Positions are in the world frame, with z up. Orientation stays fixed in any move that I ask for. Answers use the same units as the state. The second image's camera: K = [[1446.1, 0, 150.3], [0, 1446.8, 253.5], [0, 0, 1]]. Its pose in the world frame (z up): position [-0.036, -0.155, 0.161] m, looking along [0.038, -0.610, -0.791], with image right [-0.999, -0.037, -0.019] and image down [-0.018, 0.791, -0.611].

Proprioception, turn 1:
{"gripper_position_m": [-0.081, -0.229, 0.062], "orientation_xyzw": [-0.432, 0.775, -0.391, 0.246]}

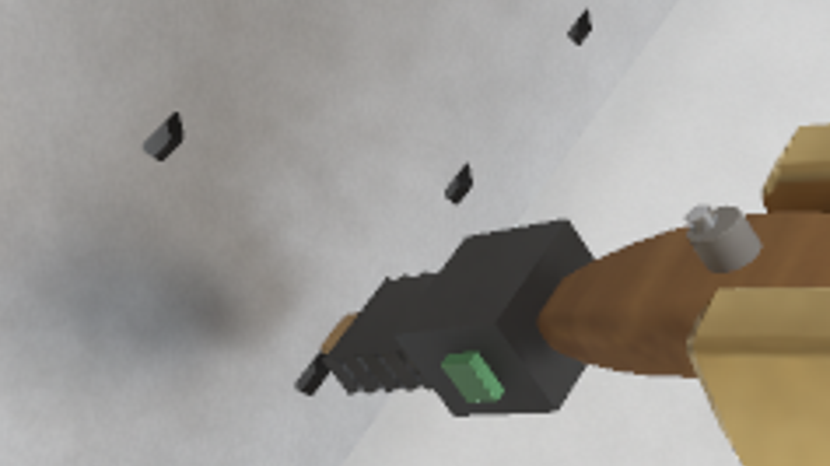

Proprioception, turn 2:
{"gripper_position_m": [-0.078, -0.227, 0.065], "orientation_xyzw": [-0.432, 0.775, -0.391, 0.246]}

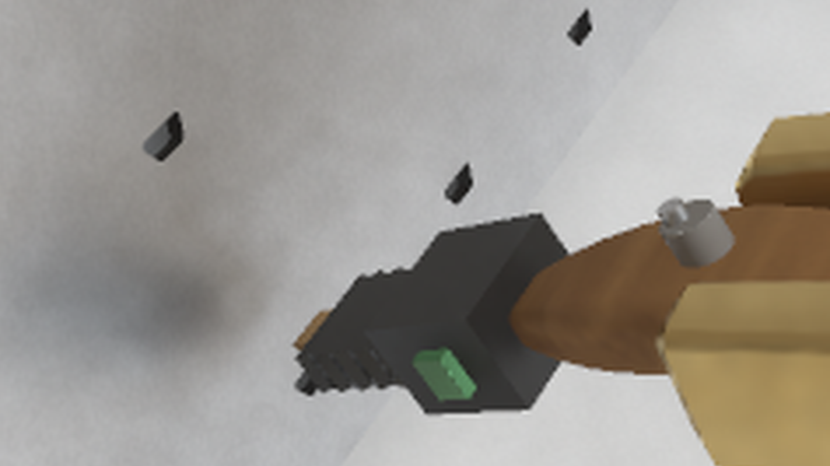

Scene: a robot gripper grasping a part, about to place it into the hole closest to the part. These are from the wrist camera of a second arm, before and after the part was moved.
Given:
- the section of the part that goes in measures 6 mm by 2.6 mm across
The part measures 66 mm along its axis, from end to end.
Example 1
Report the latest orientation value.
[-0.432, 0.775, -0.391, 0.246]

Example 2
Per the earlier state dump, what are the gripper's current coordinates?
[-0.078, -0.227, 0.065]

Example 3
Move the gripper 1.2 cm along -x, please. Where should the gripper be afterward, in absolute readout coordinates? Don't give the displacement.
[-0.090, -0.227, 0.065]

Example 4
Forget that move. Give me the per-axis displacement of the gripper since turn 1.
[0.003, 0.002, 0.003]
